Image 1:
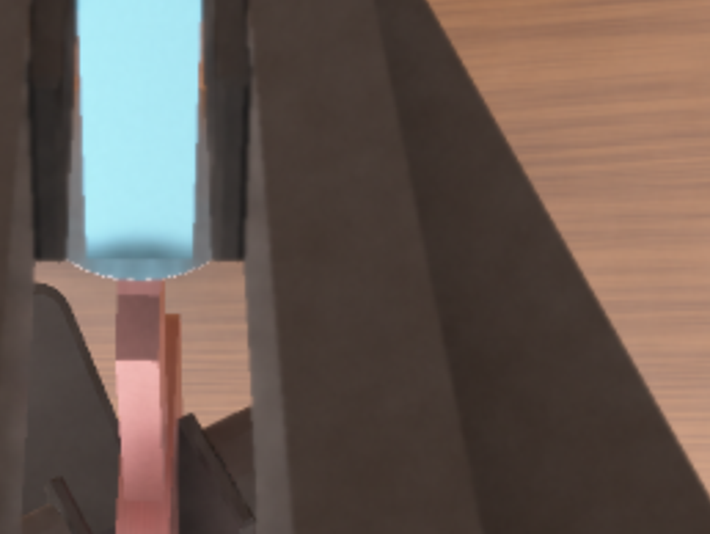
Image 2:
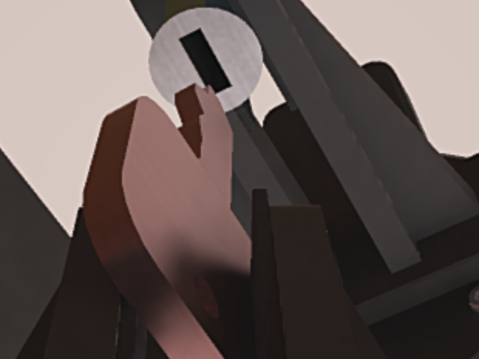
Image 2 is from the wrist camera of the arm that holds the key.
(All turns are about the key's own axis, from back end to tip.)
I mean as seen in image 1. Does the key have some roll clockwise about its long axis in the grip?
yes
